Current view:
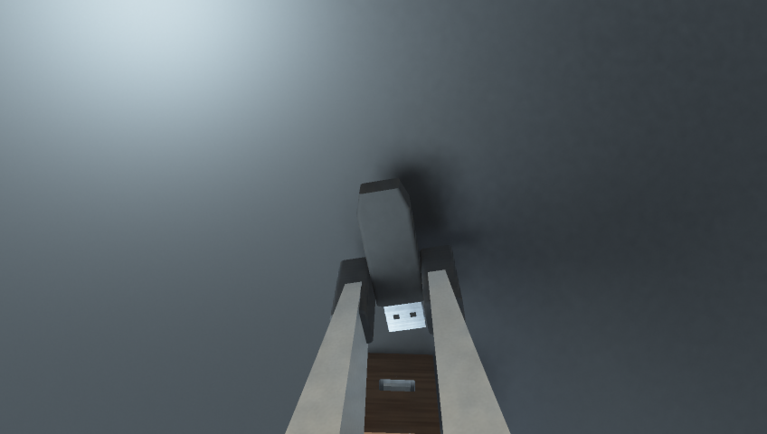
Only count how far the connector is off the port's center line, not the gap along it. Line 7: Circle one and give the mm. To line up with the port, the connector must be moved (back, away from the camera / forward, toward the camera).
Back, away from the camera, 3 mm

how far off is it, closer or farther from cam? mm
closer, 3 mm

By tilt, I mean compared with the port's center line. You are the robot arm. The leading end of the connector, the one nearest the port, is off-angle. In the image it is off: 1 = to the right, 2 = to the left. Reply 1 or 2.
1

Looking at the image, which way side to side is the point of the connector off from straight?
Right

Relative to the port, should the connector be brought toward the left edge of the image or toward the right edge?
It should be brought toward the left edge.
